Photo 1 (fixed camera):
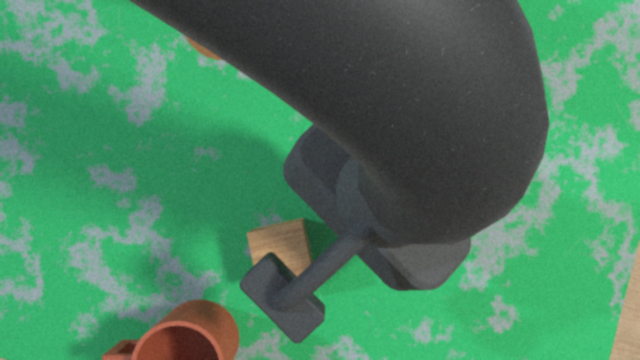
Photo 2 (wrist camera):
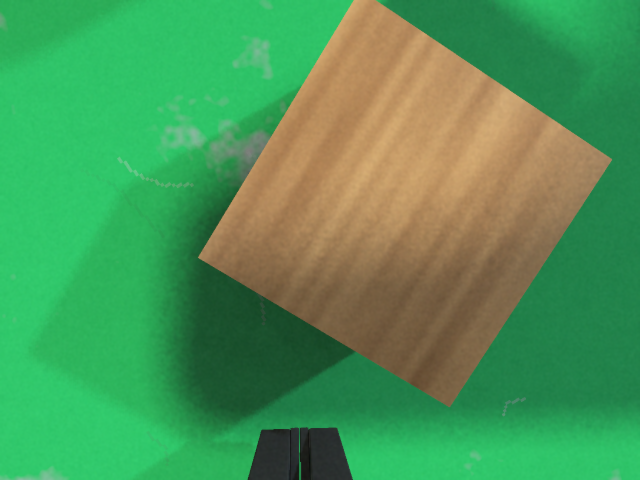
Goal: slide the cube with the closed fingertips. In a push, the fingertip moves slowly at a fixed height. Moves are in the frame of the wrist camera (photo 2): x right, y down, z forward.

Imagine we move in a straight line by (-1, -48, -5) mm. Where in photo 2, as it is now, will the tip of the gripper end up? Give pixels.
(293, 227)

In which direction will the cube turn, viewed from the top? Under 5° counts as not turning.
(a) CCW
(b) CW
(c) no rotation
b
